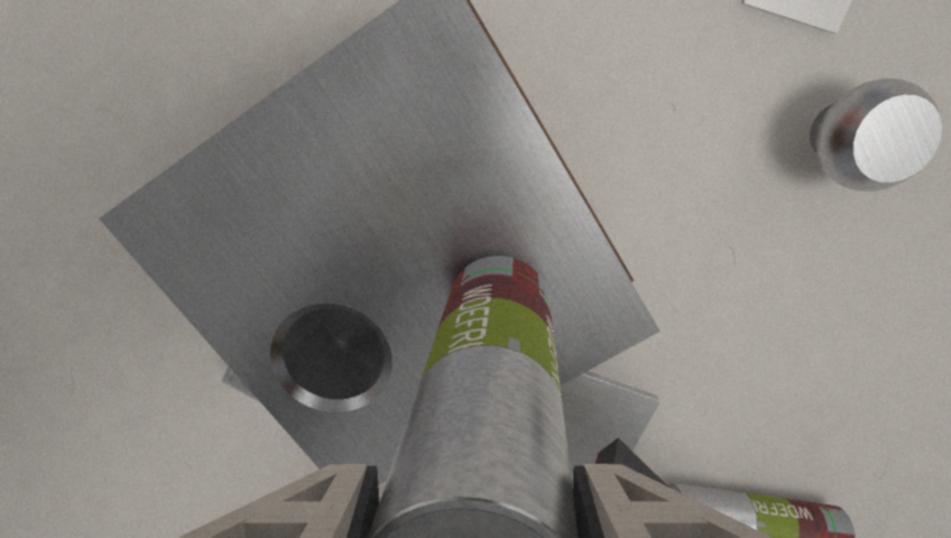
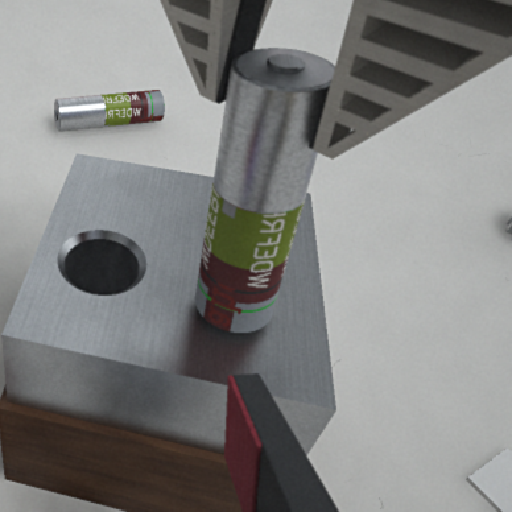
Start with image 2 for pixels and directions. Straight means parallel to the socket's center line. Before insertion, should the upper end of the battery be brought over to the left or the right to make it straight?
right

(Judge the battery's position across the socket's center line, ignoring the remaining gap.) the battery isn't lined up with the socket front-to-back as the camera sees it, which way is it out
forward, toward the camera

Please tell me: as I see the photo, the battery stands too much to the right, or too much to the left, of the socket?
Too much to the right

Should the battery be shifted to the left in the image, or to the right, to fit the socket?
It should be shifted to the left.

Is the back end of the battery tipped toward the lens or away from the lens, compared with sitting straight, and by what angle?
Away from the lens, 2°

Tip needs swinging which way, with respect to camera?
Away from the camera.

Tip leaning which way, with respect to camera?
Toward the camera.
